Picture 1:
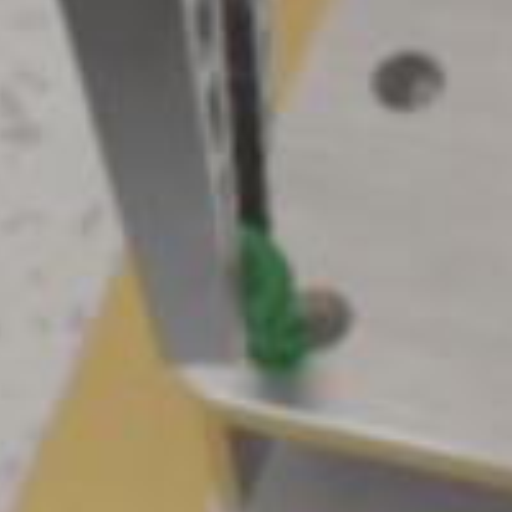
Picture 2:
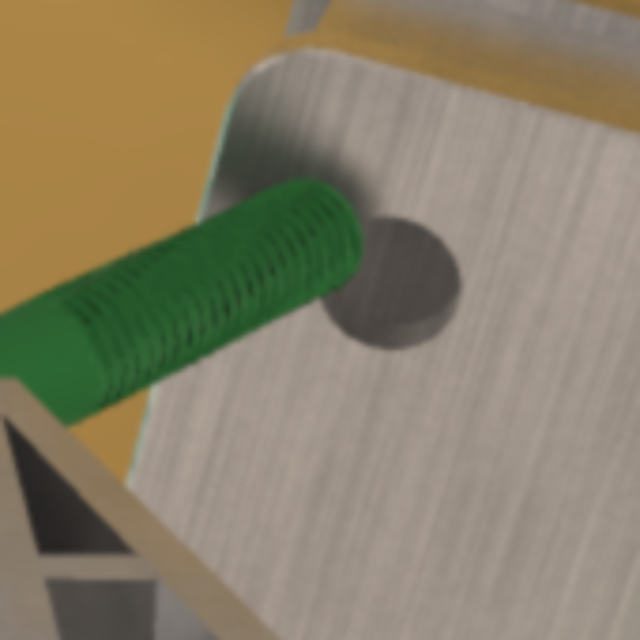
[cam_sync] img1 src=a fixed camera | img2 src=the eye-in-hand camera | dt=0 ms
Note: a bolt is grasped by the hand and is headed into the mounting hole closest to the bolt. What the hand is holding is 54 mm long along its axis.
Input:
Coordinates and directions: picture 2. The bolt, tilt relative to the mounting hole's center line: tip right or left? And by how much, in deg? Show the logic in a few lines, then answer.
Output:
Tip at [315, 233]
20 mm back along its center line: [127, 324]
If it were straight, that would be at [271, 334]
The difference has a component of 139.8 px left
At about 16.95 px/mm, that's 139.8 / 16.95 = 8.2 mm
Its back end leans asin(8.2 / 20) = 24° that way, so its tip points right
Answer: right, 24°
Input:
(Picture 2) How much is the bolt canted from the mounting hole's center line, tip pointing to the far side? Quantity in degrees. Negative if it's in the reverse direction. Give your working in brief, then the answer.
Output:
Tip at [315, 233]
20 mm back along its center line: [127, 324]
If it were straight, that would be at [271, 334]
The difference has a component of 54.9 px to the far side
At about 15.54 px/mm, that's 54.9 / 15.54 = 3.5 mm
Its back end leans asin(3.5 / 20) = 10° that way, so its tip points to the near side
Answer: -10
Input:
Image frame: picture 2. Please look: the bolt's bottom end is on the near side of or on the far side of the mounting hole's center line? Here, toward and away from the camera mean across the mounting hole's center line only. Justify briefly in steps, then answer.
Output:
Picture 2: tip at [315, 233], mounting hole at [388, 283]
Picture 1: tip at [277, 344], mounting hole at [313, 320]
Let g be the gap along the axis, d the offset away from picture 2's camera, and s the offset to the right in picture 2
s ≈ -5.6 mm
In picture 2 it looks -1.7 mm out along the axis: 0.33 g + 0.94 d + 0.05 s = -1.7
In picture 1 it looks -2.0 mm out along the axis: 0.57 g - 0.42 d + 0.71 s = -2.0
Solving: g = 1.9 mm, d = -2.2 mm
Answer: near side
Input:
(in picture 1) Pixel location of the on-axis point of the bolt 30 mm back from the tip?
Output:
[252, 310]
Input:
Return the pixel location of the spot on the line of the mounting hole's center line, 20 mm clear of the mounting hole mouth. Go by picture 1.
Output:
[297, 222]
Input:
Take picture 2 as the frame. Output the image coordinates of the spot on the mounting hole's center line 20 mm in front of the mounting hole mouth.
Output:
[353, 390]
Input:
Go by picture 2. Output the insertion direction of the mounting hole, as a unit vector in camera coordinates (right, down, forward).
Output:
[0.32, -0.28, 0.91]
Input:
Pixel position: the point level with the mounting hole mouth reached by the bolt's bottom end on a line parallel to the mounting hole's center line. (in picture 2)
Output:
[318, 225]
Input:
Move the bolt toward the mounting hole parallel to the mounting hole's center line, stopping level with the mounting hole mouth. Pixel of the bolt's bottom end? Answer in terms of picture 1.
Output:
[278, 352]
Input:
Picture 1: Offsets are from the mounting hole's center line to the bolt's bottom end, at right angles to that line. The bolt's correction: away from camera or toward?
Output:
Away from the camera.
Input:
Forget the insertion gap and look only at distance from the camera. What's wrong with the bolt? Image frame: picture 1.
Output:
Too close to the camera.
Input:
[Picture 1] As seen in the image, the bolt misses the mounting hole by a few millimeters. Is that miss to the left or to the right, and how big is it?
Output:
To the left, 4.7 mm
